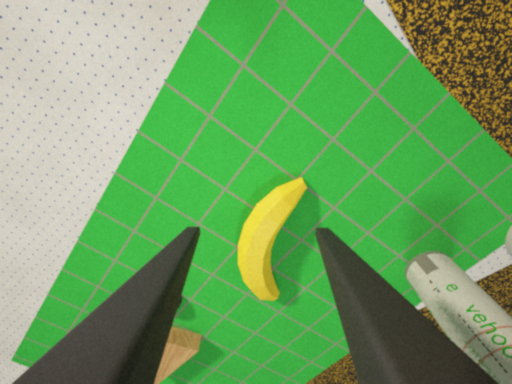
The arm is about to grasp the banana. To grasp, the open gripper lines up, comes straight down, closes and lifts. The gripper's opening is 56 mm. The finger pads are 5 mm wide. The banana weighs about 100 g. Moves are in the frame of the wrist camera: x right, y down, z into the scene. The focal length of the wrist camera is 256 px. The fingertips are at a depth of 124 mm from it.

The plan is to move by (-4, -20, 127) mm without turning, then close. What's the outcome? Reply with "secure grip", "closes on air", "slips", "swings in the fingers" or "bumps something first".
bumps something first
